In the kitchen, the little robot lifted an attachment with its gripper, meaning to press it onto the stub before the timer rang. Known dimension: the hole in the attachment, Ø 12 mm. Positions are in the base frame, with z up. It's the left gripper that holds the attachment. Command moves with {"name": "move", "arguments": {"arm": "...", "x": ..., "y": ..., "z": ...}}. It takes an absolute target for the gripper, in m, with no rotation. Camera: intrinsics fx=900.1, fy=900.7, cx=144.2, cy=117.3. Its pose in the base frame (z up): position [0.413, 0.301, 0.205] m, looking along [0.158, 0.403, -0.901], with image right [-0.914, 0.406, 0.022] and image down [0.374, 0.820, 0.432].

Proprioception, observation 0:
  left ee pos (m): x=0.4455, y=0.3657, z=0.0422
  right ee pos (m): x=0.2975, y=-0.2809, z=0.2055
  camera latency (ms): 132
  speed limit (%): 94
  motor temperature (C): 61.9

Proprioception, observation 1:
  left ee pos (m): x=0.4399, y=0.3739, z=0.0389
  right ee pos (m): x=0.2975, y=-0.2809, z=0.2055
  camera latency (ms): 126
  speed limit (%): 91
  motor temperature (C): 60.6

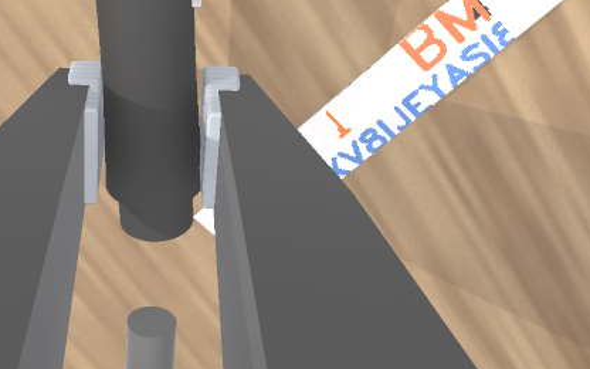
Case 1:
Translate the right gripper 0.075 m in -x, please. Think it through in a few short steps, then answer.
Now at x=0.2975, y=-0.2809, z=0.2055
Move by x=-0.0750, y=0.0000, z=0.0000
x: 0.2975 - 0.0750 = 0.2225
y: -0.2809 + 0.0000 = -0.2809
z: 0.2055 + 0.0000 = 0.2055
Answer: {"name": "move", "arguments": {"arm": "right", "x": 0.2225, "y": -0.2809, "z": 0.2055}}
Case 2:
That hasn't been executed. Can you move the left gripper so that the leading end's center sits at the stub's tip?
{"name": "move", "arguments": {"arm": "left", "x": 0.4514, "y": 0.3976, "z": 0.0390}}
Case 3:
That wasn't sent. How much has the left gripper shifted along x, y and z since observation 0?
x=-0.0056, y=0.0082, z=-0.0033
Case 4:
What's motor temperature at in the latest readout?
60.6 C
